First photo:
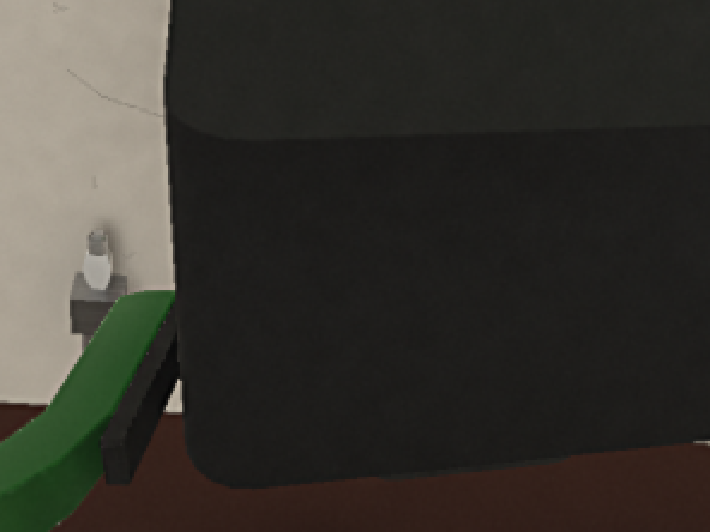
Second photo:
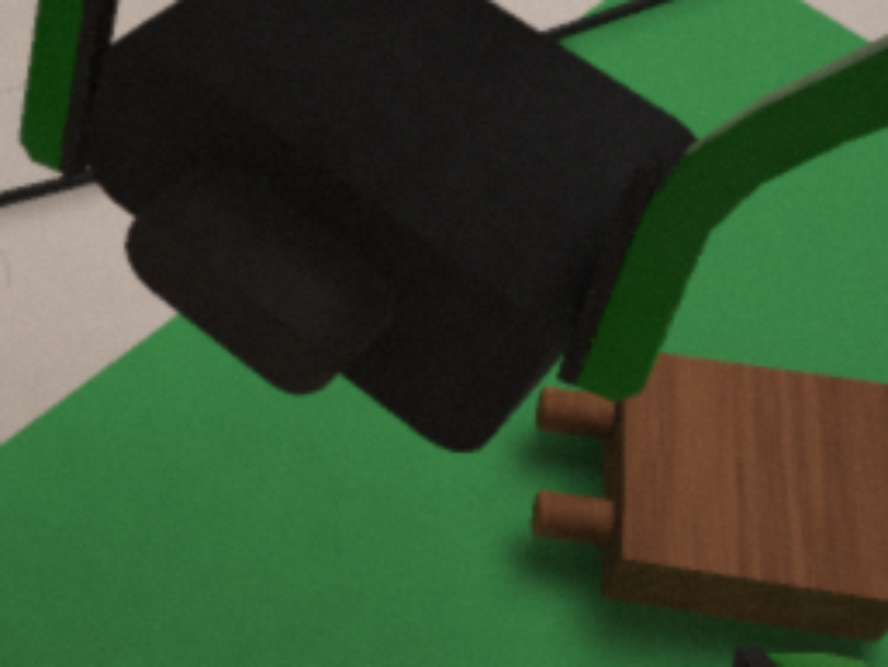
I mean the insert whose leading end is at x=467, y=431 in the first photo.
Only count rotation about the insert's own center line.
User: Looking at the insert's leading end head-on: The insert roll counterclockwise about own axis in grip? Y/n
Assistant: No

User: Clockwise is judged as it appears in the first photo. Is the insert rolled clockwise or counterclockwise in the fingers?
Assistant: Counterclockwise

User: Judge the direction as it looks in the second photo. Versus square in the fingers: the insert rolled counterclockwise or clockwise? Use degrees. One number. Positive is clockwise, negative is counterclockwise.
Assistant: 11.4

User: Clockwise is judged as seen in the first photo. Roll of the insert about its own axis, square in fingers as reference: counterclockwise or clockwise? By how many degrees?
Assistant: Counterclockwise, 11.4°
